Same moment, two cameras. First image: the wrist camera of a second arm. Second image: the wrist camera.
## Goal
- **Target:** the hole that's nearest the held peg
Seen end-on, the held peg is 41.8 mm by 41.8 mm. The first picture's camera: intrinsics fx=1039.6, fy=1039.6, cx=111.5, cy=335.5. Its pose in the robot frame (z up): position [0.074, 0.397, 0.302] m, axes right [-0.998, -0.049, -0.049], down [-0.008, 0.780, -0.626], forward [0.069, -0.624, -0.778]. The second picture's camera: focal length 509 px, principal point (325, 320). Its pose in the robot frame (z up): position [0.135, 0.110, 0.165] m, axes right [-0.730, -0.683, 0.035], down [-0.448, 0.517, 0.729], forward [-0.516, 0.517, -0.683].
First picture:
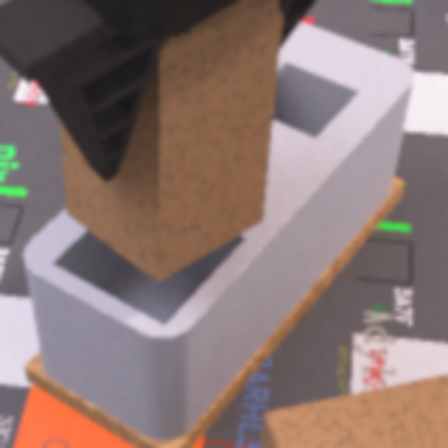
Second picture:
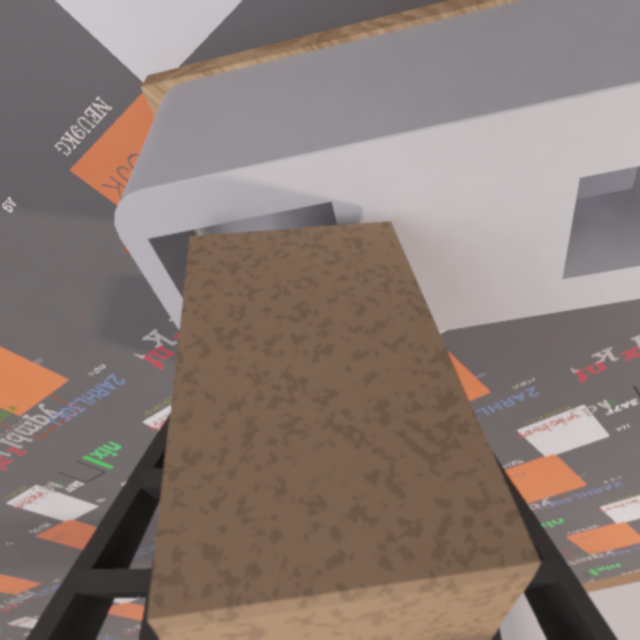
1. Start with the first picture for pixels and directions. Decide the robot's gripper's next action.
Tilt the held peg's back end 7 degrees to the near side, pivoting on its tip. Turn it 12 degrees counterclockwise, as seen from its back end. Move the held peg 4.7 mm left and 6.2 mm to the near side. Then guide it straight in.
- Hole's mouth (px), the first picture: (149, 250)
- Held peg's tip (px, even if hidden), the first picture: (164, 220)
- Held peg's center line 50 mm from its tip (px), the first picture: (166, 71)
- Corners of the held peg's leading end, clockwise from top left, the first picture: (71, 216), (169, 166), (258, 223), (158, 281)
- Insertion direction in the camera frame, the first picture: [0.05, 0.63, 0.78]
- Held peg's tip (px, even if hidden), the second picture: (296, 302)
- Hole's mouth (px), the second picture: (265, 288)
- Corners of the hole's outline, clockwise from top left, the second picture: (147, 238), (331, 201), (362, 330), (215, 354)
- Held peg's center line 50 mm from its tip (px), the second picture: (324, 497)
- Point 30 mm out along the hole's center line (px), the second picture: (259, 388)
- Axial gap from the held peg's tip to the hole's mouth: 6.7 mm
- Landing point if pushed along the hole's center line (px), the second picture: (296, 283)
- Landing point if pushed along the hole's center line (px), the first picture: (164, 235)
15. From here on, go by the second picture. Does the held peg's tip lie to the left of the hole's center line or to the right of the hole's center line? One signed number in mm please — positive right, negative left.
7.4
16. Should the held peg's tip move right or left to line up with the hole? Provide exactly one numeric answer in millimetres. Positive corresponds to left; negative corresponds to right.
7.4
